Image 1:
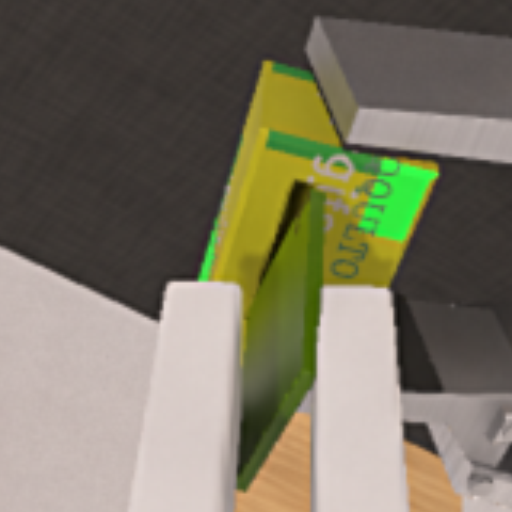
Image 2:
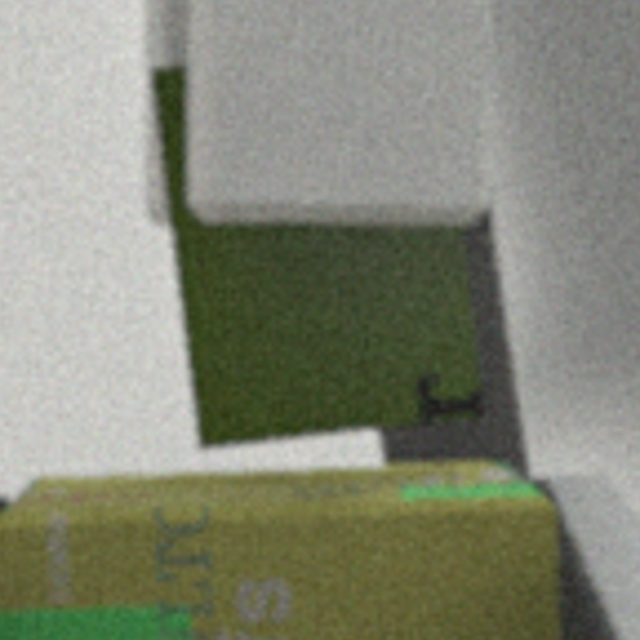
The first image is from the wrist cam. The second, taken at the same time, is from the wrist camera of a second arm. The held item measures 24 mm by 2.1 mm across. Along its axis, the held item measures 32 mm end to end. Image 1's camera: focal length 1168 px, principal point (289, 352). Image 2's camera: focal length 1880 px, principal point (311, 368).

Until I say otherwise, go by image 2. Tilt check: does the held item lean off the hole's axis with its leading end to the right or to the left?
right

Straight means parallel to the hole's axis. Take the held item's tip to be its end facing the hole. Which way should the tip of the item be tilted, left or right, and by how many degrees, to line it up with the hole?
Left, 5 degrees

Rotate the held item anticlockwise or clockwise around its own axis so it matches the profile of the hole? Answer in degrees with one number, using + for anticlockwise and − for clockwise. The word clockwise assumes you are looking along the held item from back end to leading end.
+5

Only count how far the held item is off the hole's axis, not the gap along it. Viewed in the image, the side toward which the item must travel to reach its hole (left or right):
Left

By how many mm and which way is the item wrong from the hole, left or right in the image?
3.3 mm right

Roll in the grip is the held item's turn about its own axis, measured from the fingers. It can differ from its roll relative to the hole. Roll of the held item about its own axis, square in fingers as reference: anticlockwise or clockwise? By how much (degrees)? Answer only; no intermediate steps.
20° clockwise
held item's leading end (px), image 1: (285, 253)
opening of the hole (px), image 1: (279, 256)
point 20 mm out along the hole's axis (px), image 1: (276, 350)
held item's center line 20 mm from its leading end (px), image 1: (277, 361)
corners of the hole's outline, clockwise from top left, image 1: (294, 182), (315, 187), (266, 323), (247, 318)
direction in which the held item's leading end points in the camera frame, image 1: [0.04, -0.73, 0.68]
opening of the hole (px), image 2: (303, 477)
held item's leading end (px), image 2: (341, 433)
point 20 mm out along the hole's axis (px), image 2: (295, 237)
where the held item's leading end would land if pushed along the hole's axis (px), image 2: (342, 476)
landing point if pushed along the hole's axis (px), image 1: (285, 237)

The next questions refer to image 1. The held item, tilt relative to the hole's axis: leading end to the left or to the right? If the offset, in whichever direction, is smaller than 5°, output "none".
none

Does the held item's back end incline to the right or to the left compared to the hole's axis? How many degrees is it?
2° left

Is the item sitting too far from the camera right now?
No

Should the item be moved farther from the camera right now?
Yes
